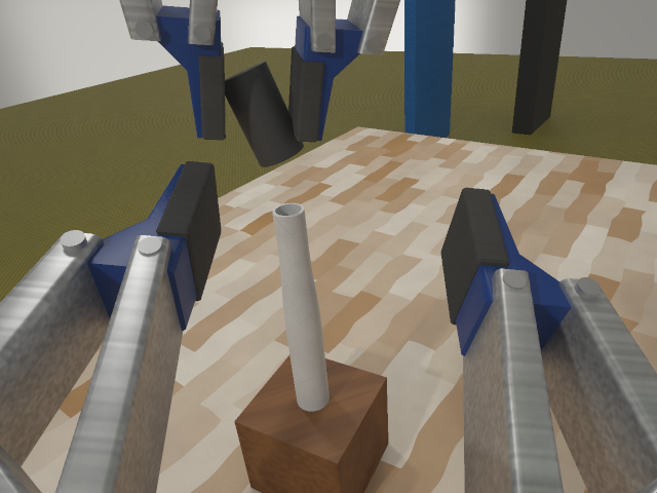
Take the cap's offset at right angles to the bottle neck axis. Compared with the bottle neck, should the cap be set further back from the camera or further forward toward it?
Further back
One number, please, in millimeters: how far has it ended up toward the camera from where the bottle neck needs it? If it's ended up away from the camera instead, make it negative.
+2.1 mm
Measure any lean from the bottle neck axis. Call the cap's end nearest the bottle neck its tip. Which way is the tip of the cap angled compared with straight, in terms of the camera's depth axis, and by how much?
Toward the camera, 6°
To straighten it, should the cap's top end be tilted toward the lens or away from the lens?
Toward the lens, 6 degrees.
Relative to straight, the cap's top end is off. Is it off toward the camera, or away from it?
away
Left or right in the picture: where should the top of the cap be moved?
Right
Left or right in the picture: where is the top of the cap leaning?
Left
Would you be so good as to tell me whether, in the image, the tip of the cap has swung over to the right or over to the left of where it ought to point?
It has swung 18° over to the right.
